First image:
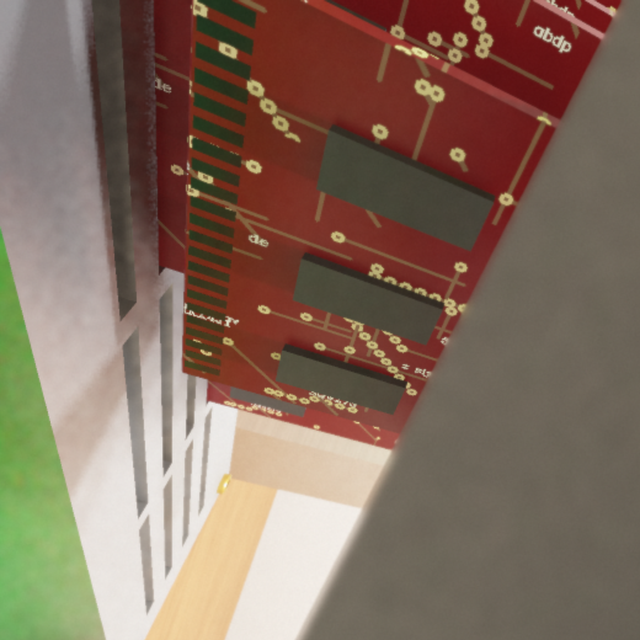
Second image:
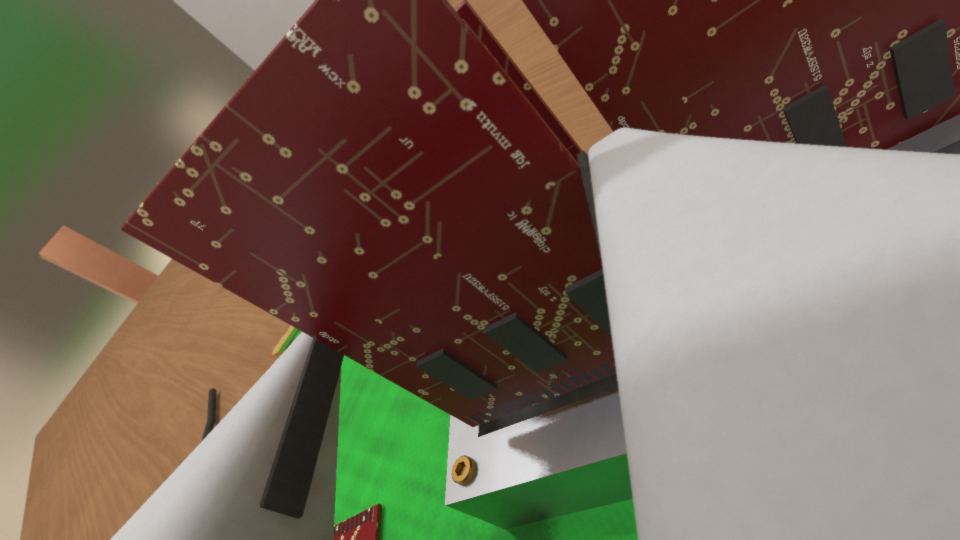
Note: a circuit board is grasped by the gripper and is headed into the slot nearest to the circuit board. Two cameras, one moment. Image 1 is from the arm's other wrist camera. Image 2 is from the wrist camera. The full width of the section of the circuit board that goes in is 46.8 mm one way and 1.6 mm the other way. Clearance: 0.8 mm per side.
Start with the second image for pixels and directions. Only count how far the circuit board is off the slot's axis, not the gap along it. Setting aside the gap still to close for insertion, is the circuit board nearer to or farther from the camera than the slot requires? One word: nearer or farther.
nearer
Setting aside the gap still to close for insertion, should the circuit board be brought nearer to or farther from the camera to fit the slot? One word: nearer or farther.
farther
